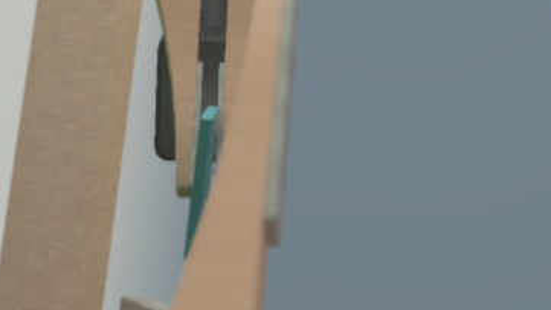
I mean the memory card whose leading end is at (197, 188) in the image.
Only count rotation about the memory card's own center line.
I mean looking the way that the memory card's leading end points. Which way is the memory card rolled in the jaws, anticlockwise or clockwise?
anticlockwise

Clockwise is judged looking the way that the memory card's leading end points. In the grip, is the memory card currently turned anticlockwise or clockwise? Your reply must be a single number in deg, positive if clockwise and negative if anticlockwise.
-4

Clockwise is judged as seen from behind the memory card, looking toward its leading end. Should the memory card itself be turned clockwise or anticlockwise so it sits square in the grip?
clockwise

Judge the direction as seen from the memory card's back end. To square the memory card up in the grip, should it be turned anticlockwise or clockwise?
clockwise
